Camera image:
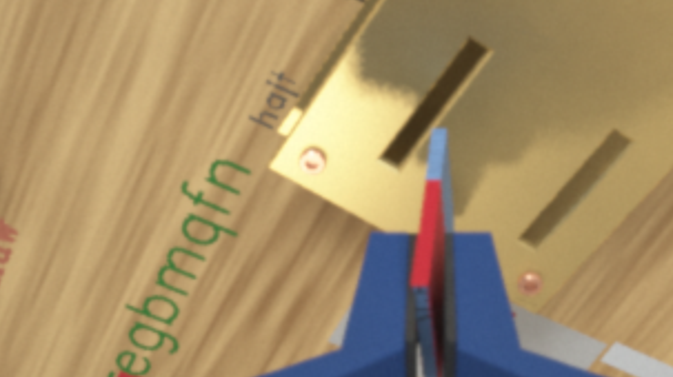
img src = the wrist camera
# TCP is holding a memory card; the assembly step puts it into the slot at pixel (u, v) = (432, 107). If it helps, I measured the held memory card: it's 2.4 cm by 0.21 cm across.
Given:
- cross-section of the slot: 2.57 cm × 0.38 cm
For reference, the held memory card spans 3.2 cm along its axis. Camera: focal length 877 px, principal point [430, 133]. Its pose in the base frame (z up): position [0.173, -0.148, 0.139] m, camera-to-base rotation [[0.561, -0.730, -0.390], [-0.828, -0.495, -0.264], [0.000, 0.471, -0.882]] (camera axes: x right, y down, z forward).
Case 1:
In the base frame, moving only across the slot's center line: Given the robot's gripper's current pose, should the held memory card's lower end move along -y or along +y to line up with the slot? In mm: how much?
+y, 8 mm

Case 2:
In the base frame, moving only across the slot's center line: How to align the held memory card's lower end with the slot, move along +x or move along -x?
+x

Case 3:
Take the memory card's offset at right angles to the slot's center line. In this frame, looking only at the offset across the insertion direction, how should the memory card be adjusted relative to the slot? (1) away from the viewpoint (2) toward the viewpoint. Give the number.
2

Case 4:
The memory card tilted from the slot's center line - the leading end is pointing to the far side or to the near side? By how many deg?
near side, 8°

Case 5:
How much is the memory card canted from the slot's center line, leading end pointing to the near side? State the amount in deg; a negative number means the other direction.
8

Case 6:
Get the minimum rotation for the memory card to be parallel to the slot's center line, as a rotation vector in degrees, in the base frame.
[-1, 10, 0]

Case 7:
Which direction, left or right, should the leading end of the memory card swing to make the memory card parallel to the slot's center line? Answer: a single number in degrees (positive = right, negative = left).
-5

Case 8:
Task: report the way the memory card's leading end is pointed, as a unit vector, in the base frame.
[0.17, 0.01, -0.99]

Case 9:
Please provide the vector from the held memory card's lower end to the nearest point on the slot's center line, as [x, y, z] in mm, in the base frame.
[8.1, 7.8, 0.0]

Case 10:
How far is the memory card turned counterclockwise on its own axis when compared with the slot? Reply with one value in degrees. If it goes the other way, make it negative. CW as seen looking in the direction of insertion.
38

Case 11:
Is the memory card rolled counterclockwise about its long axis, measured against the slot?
yes

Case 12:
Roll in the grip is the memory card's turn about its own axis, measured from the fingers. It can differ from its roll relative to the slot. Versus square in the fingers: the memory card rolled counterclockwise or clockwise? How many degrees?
counterclockwise, 4°
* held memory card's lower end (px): [444, 189]
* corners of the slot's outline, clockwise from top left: [470, 38], [490, 51], [398, 171], [378, 160]
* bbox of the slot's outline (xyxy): [378, 38, 490, 171]
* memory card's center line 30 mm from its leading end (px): [428, 338]
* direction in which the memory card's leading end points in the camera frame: [0.08, -0.59, 0.80]

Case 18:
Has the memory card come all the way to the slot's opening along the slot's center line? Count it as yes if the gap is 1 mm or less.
no
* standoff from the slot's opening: 7 mm
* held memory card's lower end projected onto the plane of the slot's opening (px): [444, 168]
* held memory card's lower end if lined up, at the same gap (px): [432, 127]
